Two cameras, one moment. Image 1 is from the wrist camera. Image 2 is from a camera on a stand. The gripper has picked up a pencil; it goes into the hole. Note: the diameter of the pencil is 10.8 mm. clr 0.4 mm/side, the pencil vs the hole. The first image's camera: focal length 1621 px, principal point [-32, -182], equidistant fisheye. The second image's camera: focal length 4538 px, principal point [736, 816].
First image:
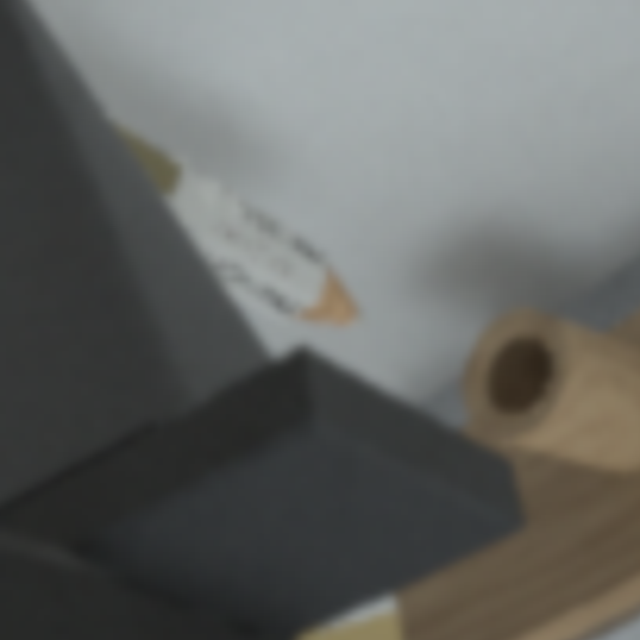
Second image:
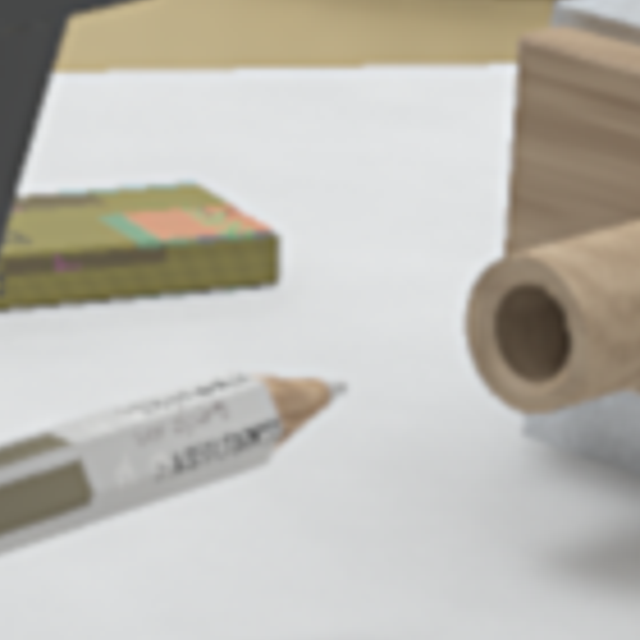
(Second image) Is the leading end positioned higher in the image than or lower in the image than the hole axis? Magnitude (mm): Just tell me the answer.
Higher, 0.1 mm
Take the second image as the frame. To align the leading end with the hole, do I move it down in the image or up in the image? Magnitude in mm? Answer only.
Down, 0.1 mm
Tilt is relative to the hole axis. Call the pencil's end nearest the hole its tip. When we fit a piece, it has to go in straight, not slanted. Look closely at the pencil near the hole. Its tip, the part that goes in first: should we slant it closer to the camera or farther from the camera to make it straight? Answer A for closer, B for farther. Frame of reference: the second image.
B
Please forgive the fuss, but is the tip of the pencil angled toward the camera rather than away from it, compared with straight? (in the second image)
Yes
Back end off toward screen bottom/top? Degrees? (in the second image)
Toward screen bottom, 2°
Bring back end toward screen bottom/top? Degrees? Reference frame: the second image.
Toward screen top, 2°
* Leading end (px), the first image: [364, 323]
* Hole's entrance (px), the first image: [513, 373]
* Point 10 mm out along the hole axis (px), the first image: [468, 358]
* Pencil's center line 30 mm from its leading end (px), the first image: [203, 226]
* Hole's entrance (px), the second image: [525, 335]
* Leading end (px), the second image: [345, 385]
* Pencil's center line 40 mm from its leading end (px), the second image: [54, 481]
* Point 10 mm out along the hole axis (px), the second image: [468, 351]
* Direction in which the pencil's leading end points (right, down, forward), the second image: [0.69, -0.31, 0.65]
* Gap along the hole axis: 30.8 mm
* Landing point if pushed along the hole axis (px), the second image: [525, 334]
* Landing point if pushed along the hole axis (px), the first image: [514, 374]
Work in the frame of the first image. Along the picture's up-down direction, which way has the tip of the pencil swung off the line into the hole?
Downward
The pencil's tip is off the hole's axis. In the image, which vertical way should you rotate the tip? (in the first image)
Up
